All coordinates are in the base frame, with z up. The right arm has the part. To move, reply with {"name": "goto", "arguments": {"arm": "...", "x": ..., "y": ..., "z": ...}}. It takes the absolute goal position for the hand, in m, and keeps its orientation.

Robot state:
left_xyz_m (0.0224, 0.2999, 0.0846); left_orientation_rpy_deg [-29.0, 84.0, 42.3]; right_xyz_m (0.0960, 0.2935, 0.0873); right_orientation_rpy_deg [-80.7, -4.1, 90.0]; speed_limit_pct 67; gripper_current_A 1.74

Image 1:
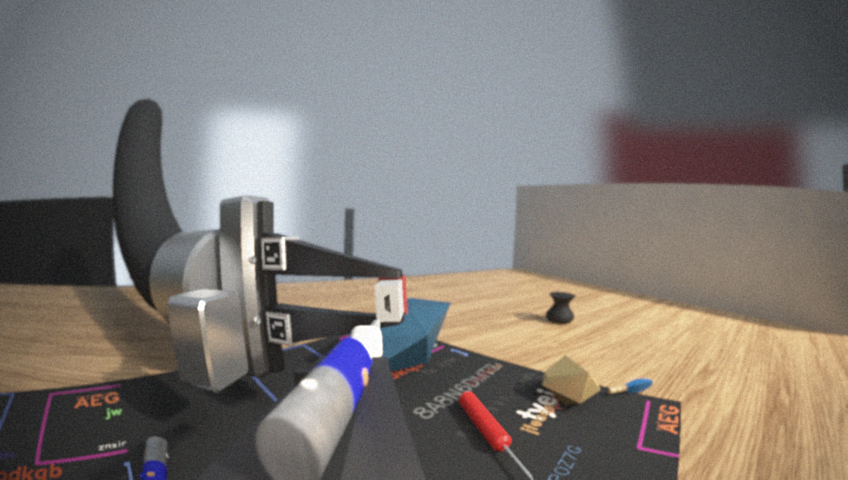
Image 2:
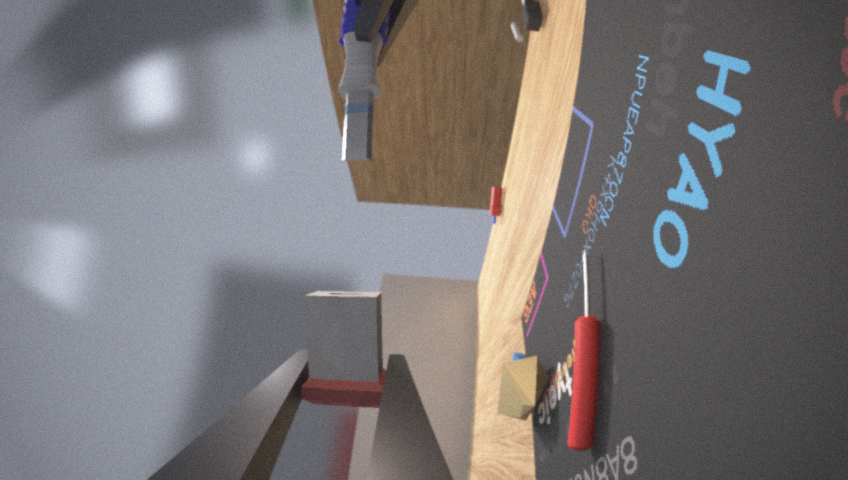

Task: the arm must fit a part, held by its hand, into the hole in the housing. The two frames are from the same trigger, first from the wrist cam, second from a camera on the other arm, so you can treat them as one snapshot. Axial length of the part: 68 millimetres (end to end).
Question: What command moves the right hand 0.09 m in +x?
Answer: {"name": "goto", "arguments": {"arm": "right", "x": 0.1860, "y": 0.2935, "z": 0.0873}}
